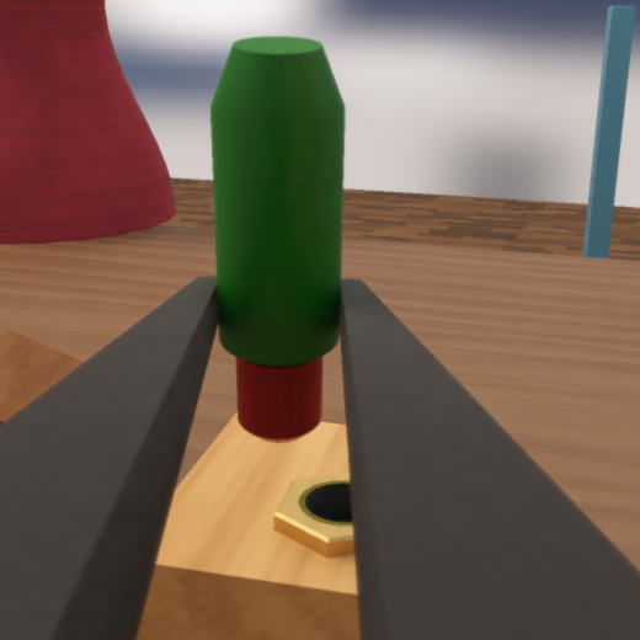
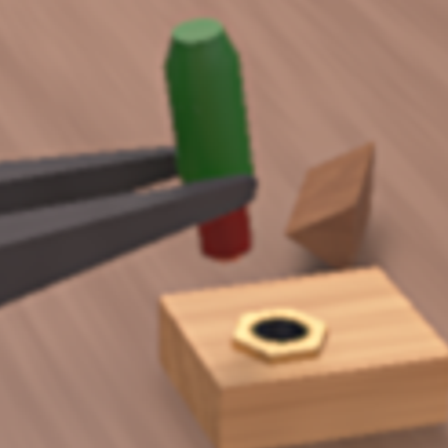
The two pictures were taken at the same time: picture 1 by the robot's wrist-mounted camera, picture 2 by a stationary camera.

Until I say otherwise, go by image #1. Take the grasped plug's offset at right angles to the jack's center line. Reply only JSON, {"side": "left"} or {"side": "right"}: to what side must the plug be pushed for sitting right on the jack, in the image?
{"side": "right"}
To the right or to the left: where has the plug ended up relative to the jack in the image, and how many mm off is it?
To the left, 9.3 mm
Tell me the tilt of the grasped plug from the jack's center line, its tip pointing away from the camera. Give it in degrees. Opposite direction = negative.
9
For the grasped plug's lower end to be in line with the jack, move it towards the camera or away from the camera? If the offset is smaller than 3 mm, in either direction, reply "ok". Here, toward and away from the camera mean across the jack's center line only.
away
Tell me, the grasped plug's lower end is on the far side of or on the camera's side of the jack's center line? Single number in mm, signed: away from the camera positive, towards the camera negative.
-7.7
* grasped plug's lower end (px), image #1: [279, 425]
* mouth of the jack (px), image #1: [344, 502]
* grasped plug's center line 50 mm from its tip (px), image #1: [277, 52]
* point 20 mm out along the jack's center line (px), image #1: [348, 376]
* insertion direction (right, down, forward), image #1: [-0.03, 0.96, 0.28]
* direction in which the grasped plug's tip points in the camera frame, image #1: [-0.02, 0.90, 0.43]
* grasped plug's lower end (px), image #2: [227, 253]
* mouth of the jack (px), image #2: [280, 330]
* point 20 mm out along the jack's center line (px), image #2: [283, 243]
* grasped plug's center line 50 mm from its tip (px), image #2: [197, 33]
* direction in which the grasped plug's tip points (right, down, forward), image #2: [0.15, 0.80, 0.58]
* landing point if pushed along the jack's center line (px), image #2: [225, 320]
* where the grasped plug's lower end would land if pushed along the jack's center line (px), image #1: [278, 528]
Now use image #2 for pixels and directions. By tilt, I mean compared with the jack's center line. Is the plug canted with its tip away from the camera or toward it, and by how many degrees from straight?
Tip away from the camera, 5°
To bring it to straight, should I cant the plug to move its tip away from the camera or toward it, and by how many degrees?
Tip toward the camera, 5°
